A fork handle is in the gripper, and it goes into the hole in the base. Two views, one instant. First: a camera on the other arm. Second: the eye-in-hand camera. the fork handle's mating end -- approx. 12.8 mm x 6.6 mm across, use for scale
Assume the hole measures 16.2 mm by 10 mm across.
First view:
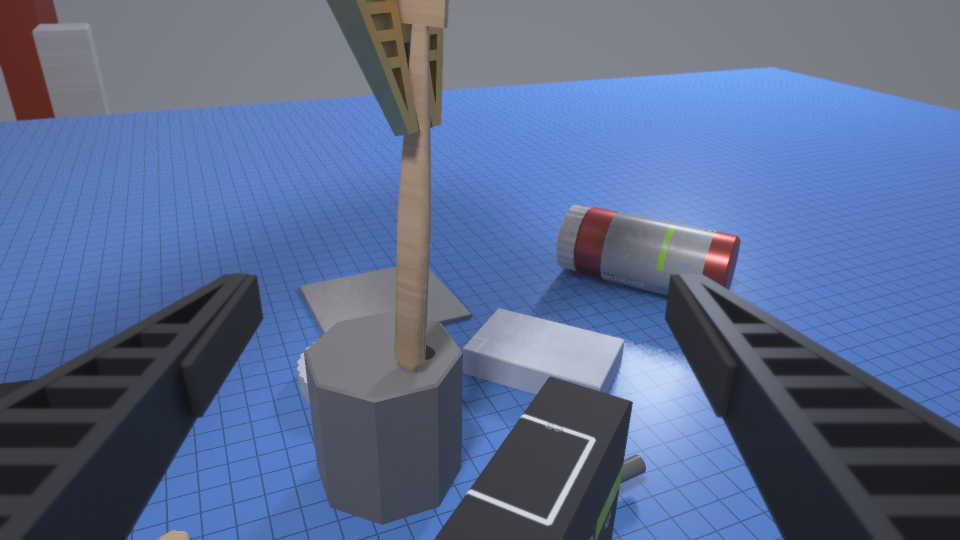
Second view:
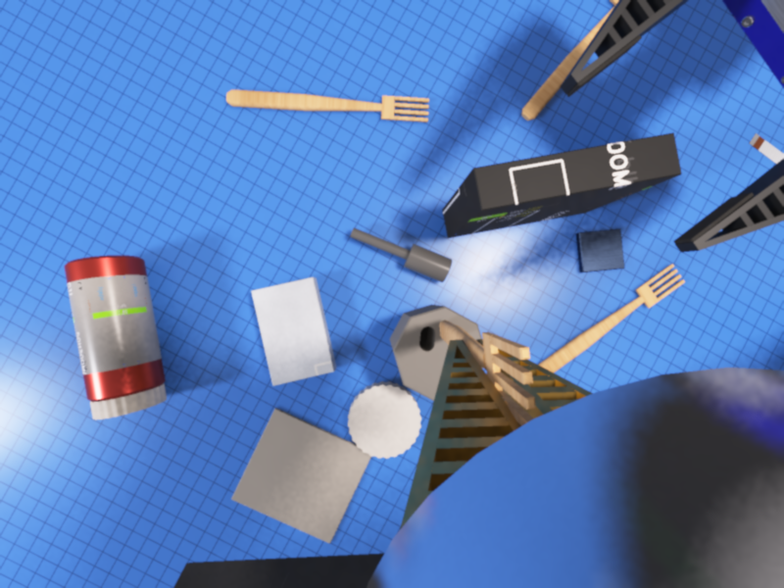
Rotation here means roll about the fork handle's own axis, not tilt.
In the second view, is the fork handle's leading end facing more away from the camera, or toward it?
Away
